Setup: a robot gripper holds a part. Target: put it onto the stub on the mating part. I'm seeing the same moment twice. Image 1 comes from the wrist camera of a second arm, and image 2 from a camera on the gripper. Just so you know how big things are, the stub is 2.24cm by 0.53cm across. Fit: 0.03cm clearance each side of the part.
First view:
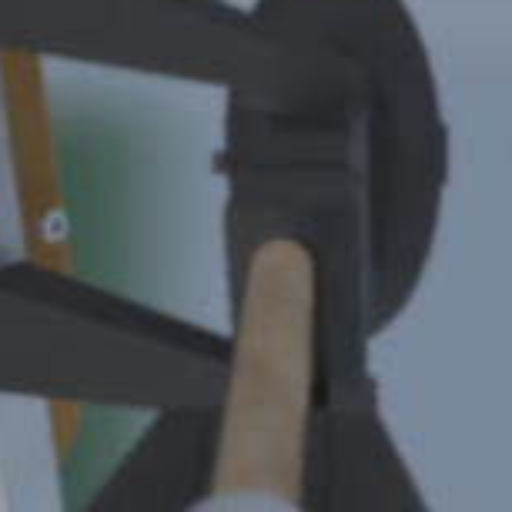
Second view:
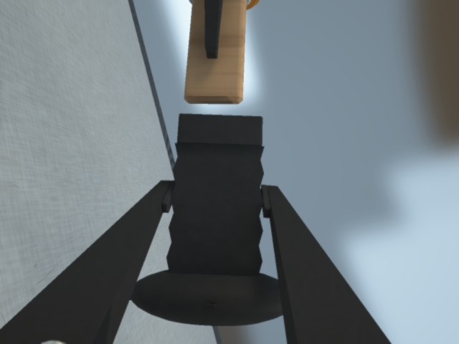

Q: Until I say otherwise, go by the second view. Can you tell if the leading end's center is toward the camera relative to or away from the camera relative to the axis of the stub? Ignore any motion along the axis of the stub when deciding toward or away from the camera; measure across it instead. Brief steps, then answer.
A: The second view: leading end at (221, 120), stub at (213, 102)
The first view: leading end at (296, 350), stub at (281, 349)
Let g be the gap along the axis, d the offset away from the second view's camera, and s the offset to the right in the second view
s ≈ 3.5 mm
In the second view it looks 6.4 mm out along the axis: 0.9 g + 0.44 d - 0.01 s = 6.4
In the first view it looks 1.5 mm across the axis (right is positive): 0.98 d + 0.21 s = 1.5
Solving: g = 6.8 mm, d = 0.8 mm
Final answer: Away
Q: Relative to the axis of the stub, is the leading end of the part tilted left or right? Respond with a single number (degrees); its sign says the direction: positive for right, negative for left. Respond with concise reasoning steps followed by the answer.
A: Leading end at (221, 120)
50 mm back along its center line: (215, 259)
If it were straight, that would be at (213, 259)
The difference has a component of 1.4 px right
At about 2.95 px/mm, that's 1.4 / 2.95 = 0.5 mm
Its tail end leans asin(0.5 / 50) = 1° that way, so its leading end points left
Final answer: -1
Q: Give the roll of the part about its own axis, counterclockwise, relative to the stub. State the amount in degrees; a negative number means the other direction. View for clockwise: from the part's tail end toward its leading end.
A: -4
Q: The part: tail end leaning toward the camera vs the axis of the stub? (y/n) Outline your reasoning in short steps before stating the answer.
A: If it were straight, the part would be seen about 67° from end-on
It's seen about 70° from end-on
Its tail end leans 70 - 67 = 3° away from the camera, so its leading end points toward the camera
Final answer: No
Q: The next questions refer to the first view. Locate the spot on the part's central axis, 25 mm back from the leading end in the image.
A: (314, 256)
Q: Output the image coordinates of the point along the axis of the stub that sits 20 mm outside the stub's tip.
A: (289, 267)
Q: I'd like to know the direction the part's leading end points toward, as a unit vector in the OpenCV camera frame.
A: [-0.07, 0.43, -0.90]
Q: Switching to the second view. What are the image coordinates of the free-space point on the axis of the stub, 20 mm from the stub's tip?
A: (209, 153)
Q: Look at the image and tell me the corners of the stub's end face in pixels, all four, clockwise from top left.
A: (186, 100), (238, 101), (239, 104), (188, 103)
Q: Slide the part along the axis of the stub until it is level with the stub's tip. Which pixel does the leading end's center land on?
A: (222, 104)
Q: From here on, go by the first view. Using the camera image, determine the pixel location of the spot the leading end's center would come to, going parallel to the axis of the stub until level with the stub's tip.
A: (294, 382)
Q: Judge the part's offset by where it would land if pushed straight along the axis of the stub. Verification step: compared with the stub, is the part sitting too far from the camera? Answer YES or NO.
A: YES
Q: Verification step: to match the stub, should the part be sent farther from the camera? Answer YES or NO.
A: NO
